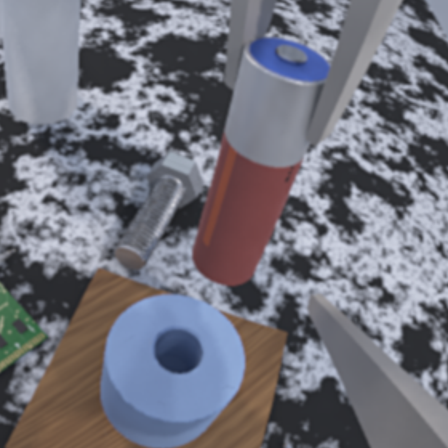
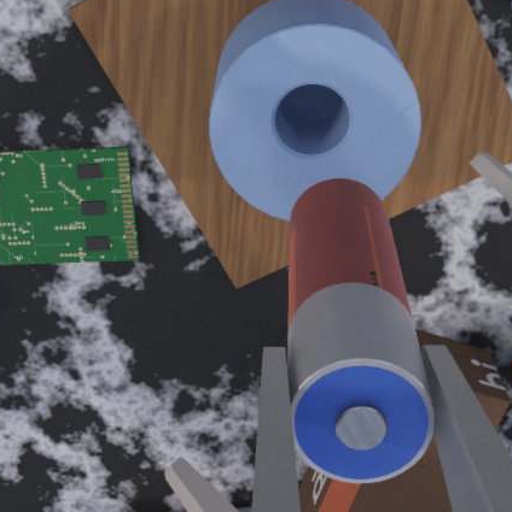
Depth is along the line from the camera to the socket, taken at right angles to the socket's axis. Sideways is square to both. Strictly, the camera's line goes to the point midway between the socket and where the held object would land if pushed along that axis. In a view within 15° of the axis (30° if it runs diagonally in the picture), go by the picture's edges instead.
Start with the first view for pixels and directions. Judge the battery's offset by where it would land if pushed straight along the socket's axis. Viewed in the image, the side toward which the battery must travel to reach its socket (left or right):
Left
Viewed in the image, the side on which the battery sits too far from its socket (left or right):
Right
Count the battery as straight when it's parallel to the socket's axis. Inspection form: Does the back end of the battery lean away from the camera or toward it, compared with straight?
The back end leans 2° away from the camera.
